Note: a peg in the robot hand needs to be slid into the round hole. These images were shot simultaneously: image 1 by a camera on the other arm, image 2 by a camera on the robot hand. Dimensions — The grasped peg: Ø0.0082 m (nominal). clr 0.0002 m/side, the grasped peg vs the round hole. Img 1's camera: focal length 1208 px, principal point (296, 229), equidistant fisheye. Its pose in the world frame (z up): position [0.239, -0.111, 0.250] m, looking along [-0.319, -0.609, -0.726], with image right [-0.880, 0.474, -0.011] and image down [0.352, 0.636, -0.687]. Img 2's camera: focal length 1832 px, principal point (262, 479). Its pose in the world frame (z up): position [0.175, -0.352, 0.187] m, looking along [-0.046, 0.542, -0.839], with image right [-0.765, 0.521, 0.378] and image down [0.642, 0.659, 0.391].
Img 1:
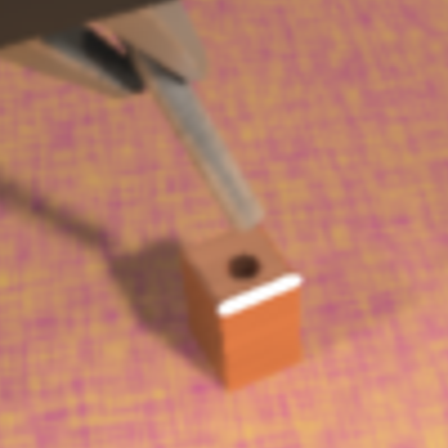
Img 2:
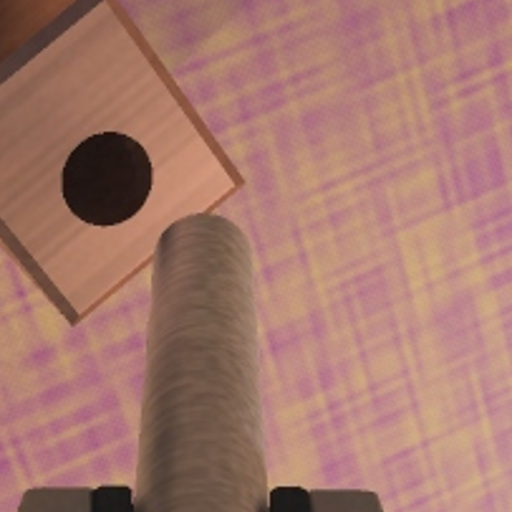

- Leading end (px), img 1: (248, 219)
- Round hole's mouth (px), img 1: (243, 267)
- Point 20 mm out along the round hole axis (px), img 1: (239, 209)
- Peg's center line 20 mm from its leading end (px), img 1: (212, 158)
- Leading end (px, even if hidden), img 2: (203, 258)
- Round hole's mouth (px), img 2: (107, 179)
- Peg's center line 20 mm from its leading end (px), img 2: (202, 352)
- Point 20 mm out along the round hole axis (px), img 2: (183, 242)
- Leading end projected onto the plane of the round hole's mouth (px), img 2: (130, 197)
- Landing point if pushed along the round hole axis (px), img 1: (251, 273)
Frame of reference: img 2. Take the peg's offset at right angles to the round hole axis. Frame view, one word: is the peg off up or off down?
down
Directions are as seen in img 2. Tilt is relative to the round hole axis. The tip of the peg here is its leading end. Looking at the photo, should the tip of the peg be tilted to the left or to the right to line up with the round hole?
To the left.
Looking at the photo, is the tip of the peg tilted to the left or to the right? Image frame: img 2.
To the right.
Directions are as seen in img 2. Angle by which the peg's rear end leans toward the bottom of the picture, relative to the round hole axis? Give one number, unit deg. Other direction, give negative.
1
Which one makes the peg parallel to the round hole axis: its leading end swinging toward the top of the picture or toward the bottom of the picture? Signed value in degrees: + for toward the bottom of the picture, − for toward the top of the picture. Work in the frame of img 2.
1
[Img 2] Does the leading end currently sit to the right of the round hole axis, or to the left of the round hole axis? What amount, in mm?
2.1 mm right
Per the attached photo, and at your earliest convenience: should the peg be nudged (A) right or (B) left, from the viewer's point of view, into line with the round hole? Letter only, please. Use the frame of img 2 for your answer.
B
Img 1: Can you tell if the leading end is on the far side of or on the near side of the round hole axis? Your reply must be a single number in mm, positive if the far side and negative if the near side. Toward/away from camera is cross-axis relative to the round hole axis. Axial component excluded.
-2.2
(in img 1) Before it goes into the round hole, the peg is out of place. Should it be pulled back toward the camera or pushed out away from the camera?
Pushed out
